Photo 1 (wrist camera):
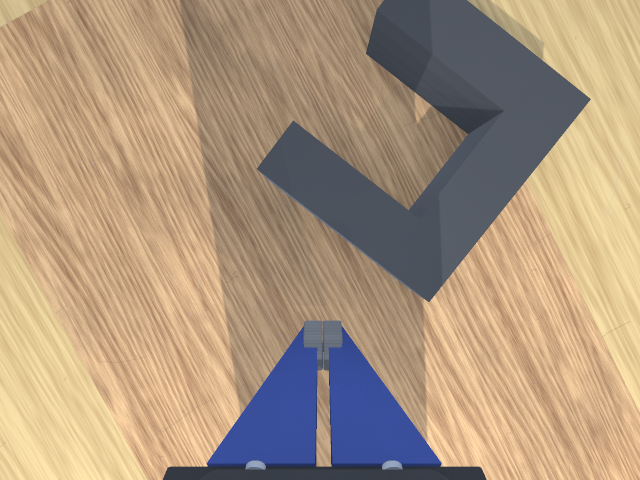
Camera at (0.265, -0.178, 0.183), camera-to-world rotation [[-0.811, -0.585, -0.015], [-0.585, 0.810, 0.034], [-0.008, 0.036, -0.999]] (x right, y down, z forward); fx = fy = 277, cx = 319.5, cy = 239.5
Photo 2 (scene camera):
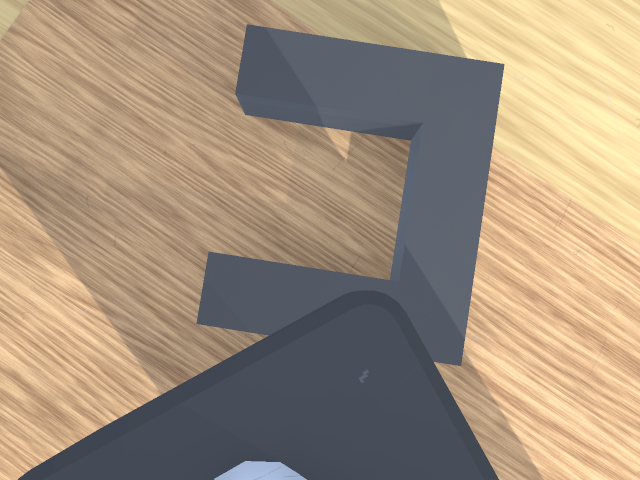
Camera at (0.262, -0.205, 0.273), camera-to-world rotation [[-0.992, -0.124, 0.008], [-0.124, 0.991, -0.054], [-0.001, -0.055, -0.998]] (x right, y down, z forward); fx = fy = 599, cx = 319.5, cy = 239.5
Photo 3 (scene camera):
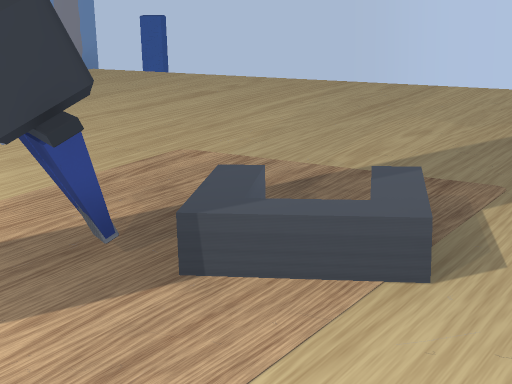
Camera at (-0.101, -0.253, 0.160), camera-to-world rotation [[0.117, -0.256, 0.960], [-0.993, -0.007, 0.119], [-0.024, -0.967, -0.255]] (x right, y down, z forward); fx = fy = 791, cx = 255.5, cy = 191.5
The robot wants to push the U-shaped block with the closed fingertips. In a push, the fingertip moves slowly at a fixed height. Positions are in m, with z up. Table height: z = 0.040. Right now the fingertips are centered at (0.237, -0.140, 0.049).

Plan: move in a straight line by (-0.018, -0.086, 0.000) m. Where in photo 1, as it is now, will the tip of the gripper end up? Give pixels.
(458, 204)

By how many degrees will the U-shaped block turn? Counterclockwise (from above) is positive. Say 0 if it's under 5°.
27

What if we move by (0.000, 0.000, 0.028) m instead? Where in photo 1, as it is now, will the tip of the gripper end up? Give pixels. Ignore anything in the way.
(323, 350)

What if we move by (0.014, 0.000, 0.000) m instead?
(299, 309)

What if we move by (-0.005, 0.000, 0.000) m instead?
(331, 331)
